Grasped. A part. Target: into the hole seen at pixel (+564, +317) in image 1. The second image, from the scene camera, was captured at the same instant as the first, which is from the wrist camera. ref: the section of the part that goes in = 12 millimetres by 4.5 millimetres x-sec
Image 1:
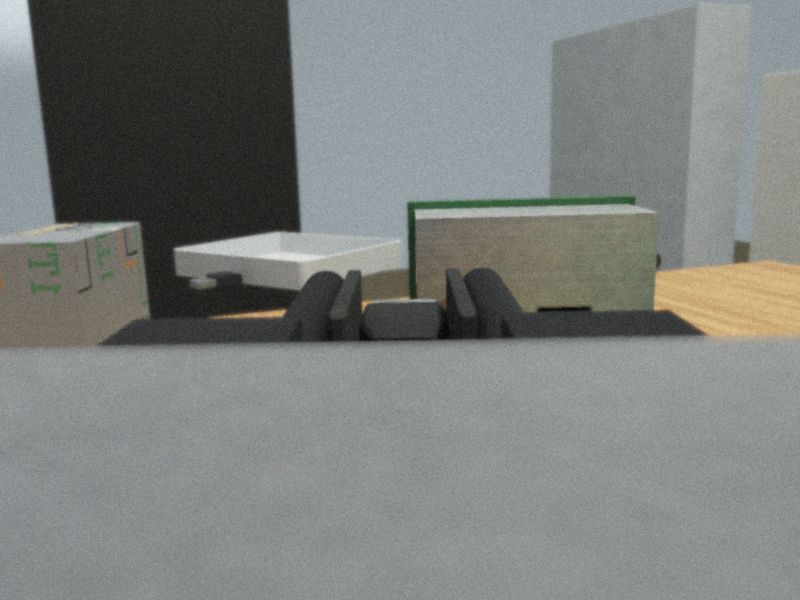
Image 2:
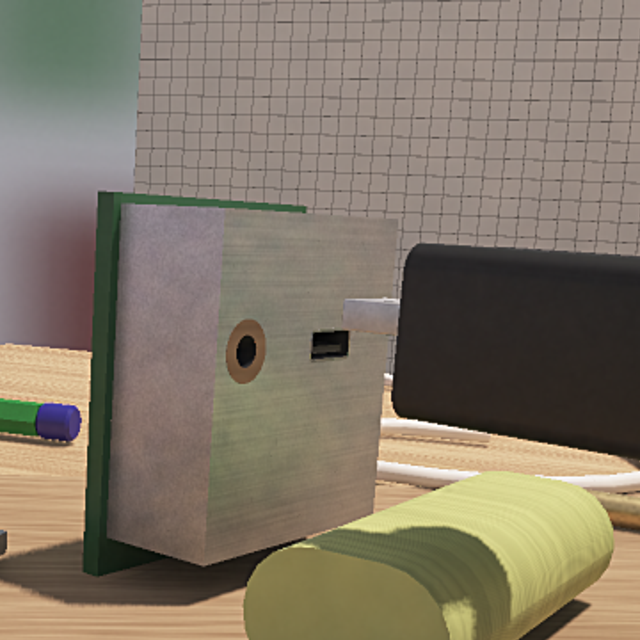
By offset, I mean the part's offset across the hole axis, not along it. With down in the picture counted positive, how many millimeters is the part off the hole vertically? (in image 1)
-8.7 mm
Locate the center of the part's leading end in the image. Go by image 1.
(404, 310)
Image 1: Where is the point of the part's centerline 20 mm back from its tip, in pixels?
(404, 337)
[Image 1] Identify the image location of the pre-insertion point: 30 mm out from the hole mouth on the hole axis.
(596, 353)
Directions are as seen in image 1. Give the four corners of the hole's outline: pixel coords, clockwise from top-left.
(537, 307), (591, 306), (590, 327), (537, 328)
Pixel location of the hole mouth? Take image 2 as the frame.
(330, 344)
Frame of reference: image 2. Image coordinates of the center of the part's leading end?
(363, 313)
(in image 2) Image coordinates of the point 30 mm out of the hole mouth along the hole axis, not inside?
(473, 363)
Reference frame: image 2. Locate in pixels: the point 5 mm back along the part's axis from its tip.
(392, 316)
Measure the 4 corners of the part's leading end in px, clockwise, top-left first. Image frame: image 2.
(343, 298), (385, 298), (383, 327), (340, 329)
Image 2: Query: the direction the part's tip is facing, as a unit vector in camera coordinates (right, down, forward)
[-0.75, -0.16, 0.65]
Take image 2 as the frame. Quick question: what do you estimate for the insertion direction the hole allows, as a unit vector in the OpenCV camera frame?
[-0.75, -0.16, 0.65]
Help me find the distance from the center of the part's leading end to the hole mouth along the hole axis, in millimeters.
30.1 mm
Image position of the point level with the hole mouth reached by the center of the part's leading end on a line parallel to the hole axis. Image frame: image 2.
(209, 296)
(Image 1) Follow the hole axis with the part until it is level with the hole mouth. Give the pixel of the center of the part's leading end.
(405, 281)
